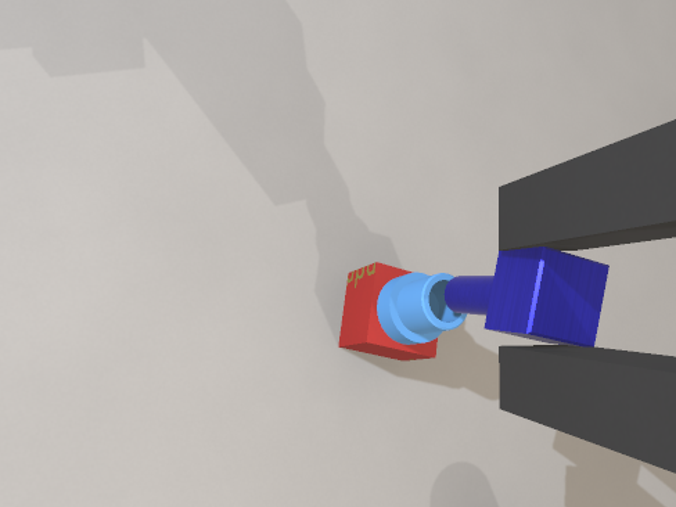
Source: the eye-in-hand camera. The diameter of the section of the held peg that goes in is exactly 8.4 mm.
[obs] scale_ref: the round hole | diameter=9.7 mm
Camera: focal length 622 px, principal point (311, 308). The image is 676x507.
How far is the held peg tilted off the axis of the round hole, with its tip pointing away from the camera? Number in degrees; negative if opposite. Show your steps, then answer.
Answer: If it were straight, the held peg would be seen about 39° from end-on
It's seen about 34° from end-on
Its back end leans 39 - 34 = 5° nearer to the camera, so its tip points further from the camera
So: +5
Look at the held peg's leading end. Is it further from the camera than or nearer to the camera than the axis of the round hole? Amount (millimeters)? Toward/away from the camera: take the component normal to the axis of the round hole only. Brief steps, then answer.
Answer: Tip at (459, 294), round hole at (446, 301)
Gap along the axis ≈ 0.9 mm
Pushed straight in, it lands at (456, 295)
Its miss has a component of 11.4 px further from the camera
Scale that way ≈ 3.55 px/mm
Offset = 11.4 / 3.55 = 3.2 mm
So: Further, 3.2 mm
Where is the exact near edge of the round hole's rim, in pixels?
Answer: (429, 305)
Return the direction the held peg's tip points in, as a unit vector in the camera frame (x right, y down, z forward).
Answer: [-0.36, -0.04, 0.93]
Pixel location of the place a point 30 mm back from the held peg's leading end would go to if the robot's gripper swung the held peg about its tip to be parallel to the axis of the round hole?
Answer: (563, 269)
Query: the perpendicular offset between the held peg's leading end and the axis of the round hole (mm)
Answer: 3.3 mm
